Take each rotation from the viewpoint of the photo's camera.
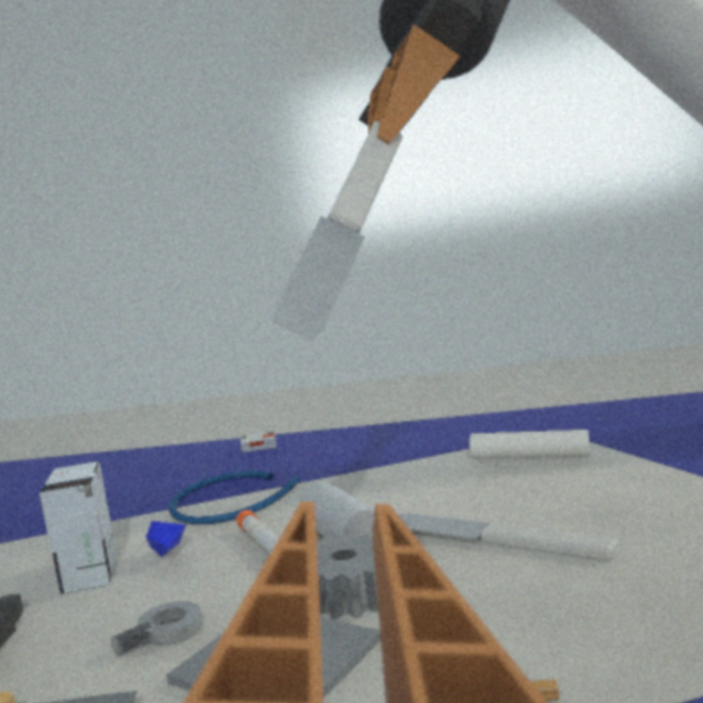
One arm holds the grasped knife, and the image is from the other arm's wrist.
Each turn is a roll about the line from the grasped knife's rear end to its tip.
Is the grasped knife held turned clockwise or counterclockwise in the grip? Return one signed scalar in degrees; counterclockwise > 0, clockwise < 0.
9
